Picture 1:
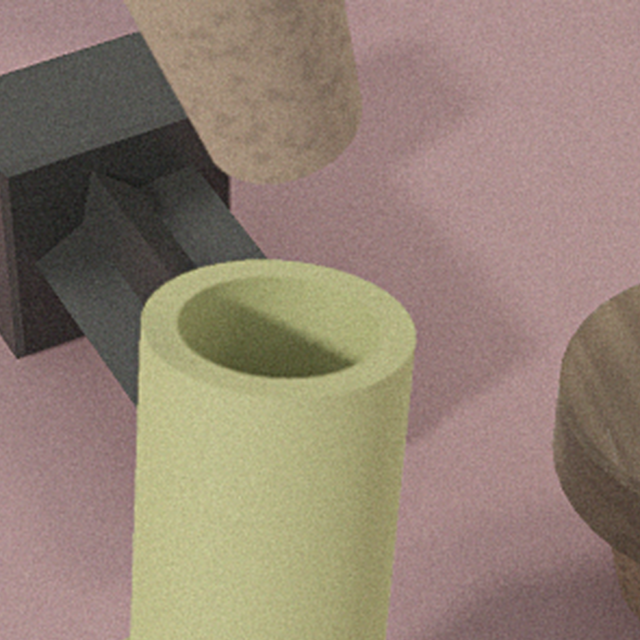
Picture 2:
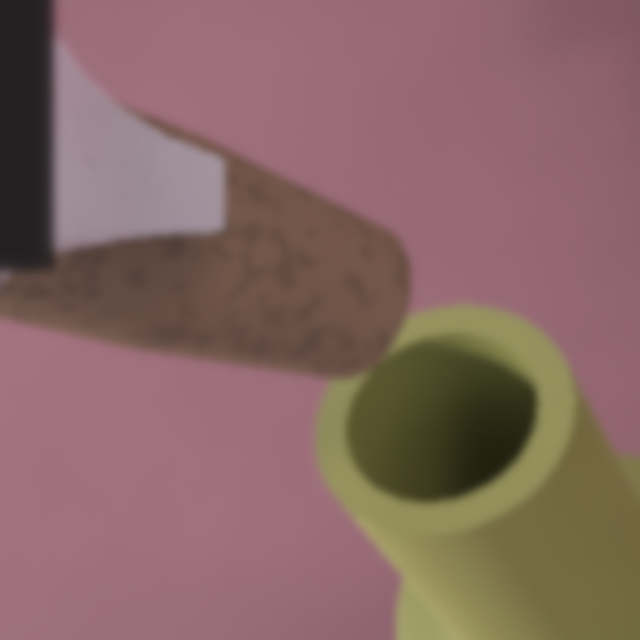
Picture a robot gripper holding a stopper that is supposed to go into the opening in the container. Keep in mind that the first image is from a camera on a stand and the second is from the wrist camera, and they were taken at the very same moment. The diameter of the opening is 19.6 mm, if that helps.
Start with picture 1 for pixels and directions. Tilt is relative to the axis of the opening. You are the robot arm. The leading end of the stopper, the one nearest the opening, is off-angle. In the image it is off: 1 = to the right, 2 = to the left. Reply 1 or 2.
1
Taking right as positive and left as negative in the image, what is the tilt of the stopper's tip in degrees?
16°
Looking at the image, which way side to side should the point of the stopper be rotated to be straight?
Left
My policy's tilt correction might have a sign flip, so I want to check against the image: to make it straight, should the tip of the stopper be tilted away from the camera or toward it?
The tip should be tilted toward the camera.
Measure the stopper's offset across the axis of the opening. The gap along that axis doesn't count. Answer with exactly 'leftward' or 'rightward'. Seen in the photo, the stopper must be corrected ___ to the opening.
rightward
